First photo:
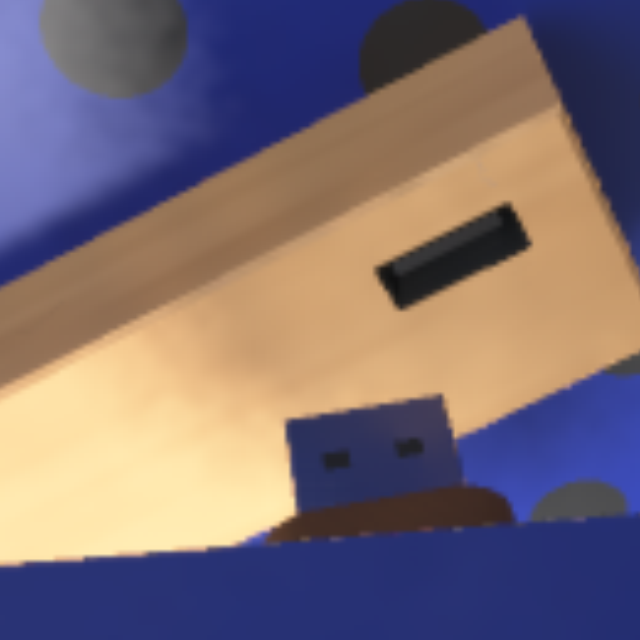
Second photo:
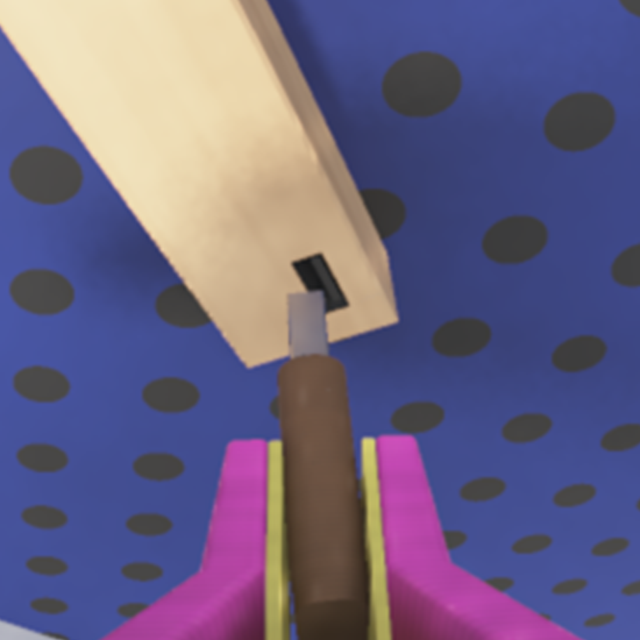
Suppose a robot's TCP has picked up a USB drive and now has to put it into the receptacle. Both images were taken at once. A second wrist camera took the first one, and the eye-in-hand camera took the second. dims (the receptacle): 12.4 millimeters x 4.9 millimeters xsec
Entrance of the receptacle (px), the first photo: (453,257)
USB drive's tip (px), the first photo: (366,428)
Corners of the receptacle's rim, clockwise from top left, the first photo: (372,269), (509,200), (533,246), (399,312)
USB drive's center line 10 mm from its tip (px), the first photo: (384,516)
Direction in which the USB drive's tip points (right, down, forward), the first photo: [-0.19, -0.70, 0.69]
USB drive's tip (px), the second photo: (305,323)
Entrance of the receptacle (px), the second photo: (321,284)
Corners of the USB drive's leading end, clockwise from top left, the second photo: (286,291), (323,289), (324,353), (289,355)
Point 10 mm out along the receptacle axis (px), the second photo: (326,336)
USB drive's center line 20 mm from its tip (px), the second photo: (316,456)
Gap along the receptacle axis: 16 mm
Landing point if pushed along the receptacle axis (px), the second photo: (299,237)
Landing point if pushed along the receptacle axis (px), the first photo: (342,306)

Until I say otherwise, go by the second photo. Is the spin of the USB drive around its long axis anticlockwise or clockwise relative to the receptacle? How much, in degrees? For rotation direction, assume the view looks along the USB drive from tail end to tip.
20° clockwise

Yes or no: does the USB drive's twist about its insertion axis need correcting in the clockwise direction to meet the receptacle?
No

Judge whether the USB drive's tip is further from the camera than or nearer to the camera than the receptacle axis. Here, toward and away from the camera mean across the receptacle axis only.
Nearer

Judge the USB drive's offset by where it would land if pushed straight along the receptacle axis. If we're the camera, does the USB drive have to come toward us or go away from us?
away from us

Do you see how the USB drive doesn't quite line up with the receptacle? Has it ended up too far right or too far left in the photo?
It's ended up too far left.

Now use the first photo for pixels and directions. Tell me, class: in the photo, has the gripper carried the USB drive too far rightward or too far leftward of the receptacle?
It has carried it too far leftward.

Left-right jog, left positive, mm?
-10 mm
